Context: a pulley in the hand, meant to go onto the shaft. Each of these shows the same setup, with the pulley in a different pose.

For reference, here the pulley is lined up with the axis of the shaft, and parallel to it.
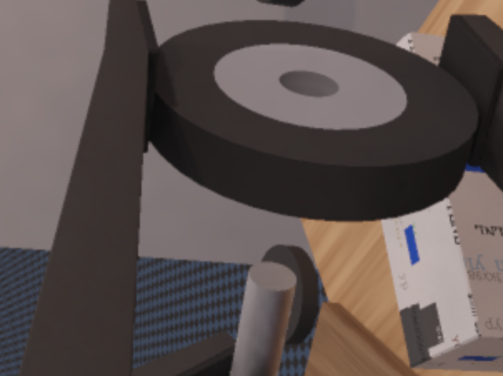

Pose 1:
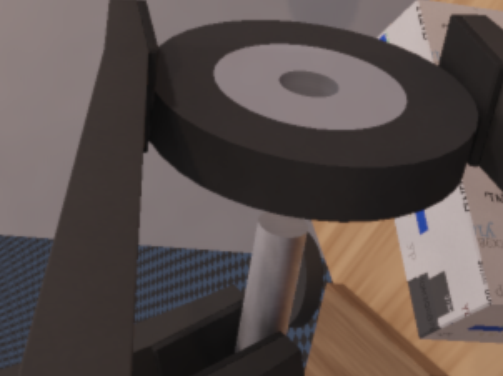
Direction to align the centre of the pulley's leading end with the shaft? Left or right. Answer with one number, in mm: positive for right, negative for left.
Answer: 0.1

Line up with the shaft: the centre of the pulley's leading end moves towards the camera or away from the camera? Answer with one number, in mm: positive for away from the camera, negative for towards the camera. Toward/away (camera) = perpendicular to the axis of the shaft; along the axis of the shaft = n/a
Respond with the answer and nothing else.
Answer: -0.3

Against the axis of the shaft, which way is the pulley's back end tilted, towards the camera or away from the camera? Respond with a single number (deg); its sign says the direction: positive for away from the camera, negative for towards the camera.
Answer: -0.1

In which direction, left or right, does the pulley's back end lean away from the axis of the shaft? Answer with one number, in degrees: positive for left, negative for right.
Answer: 0.0
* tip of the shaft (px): (283, 223)
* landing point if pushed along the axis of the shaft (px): (282, 222)

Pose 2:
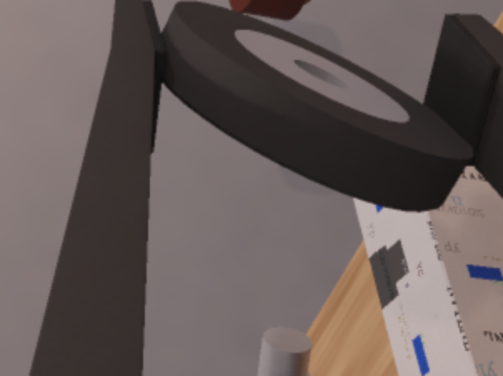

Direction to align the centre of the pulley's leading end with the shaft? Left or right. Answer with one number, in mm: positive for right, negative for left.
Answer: 3.9

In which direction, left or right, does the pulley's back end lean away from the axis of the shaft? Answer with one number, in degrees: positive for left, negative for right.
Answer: -19.5
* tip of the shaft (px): (287, 339)
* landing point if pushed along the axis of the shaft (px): (262, 337)

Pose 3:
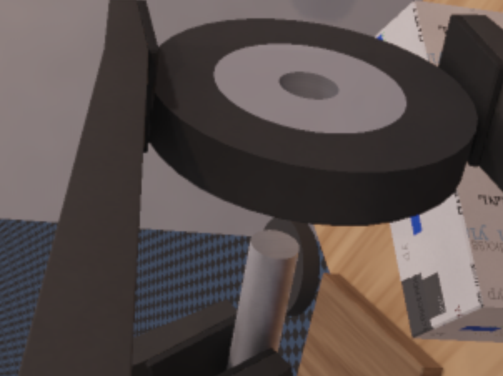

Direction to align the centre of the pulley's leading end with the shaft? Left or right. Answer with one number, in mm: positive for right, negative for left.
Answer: -0.3

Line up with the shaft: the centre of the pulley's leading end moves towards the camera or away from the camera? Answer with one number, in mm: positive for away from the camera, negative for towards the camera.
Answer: -0.3

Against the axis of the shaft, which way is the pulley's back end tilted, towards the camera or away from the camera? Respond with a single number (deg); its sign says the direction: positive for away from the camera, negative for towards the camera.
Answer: 0.1

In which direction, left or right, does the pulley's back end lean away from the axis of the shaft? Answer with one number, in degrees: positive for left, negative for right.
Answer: -0.2
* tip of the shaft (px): (274, 244)
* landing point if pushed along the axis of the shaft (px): (277, 243)

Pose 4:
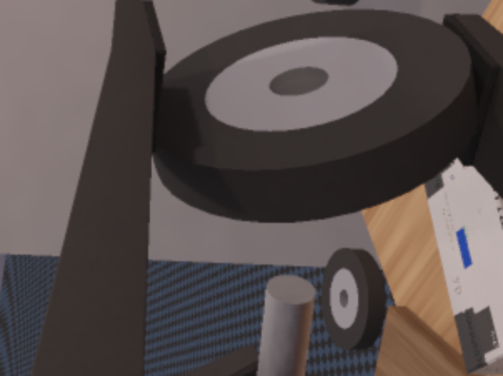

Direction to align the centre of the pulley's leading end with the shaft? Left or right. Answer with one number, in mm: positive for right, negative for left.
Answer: -0.2

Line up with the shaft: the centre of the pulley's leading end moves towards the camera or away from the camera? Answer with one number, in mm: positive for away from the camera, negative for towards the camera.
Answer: -1.8

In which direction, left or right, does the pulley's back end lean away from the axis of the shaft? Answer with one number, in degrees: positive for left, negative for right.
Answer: 15.7
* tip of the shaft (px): (290, 289)
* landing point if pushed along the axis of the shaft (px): (292, 283)

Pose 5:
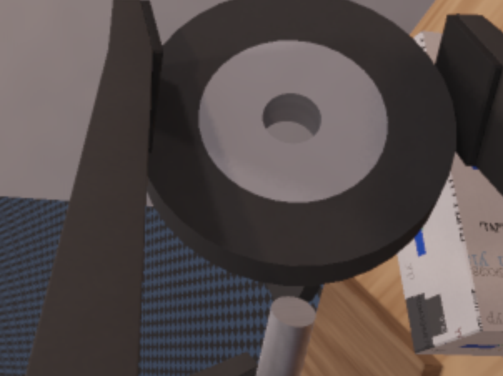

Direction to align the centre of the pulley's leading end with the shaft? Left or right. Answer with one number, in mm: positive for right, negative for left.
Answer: 6.8

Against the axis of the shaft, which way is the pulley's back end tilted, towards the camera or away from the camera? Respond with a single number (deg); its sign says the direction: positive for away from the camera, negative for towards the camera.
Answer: -30.5

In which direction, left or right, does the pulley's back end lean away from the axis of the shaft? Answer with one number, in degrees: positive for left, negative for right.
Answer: 0.7
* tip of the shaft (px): (293, 311)
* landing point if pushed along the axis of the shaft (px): (253, 309)

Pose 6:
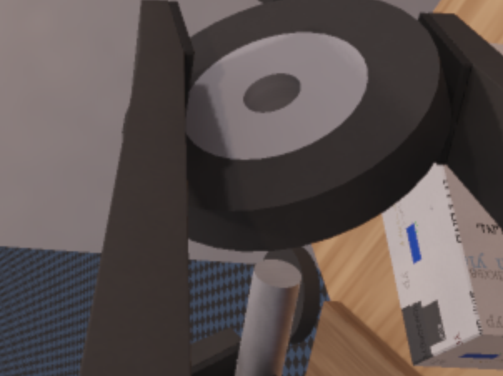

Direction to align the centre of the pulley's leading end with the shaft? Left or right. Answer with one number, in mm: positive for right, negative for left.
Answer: 2.2

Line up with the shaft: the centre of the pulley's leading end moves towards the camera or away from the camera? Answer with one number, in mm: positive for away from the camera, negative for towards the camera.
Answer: 1.5

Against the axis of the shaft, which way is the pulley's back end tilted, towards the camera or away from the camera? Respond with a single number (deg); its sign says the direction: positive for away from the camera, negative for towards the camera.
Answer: -17.0

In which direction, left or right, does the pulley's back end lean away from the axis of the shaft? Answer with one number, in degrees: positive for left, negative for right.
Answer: 23.0
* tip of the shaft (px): (277, 273)
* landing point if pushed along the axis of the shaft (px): (263, 275)
